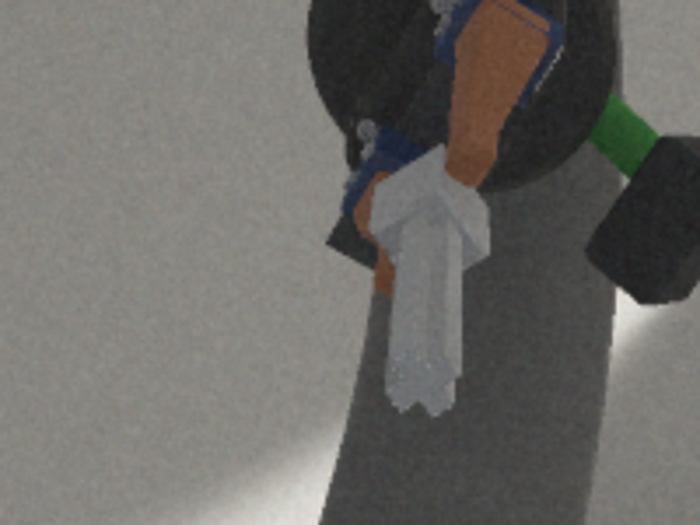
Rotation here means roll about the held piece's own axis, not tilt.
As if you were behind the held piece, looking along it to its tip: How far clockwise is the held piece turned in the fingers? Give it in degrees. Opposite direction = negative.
-26
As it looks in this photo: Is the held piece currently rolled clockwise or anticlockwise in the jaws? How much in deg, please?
clockwise, 26°
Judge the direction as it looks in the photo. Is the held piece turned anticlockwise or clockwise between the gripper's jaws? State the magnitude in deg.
clockwise, 26°
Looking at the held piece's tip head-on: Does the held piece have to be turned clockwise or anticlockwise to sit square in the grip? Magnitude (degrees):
anticlockwise, 26°
